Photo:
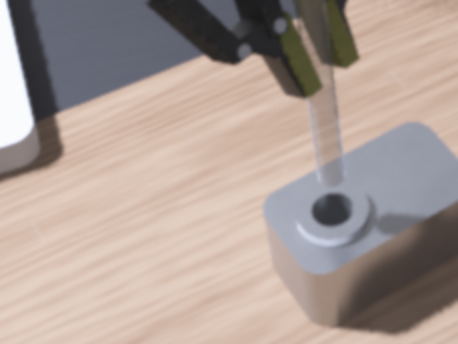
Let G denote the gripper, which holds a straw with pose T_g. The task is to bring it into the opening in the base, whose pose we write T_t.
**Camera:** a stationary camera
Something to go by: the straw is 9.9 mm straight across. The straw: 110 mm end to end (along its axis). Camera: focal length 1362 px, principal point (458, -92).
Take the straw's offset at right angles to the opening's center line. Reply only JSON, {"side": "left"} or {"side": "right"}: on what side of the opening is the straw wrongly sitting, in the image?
{"side": "right"}
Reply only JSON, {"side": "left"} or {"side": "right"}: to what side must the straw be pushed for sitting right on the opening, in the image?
{"side": "left"}
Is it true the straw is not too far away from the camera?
Yes
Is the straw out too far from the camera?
No
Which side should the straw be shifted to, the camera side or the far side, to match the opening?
The far side, 1.6 mm.
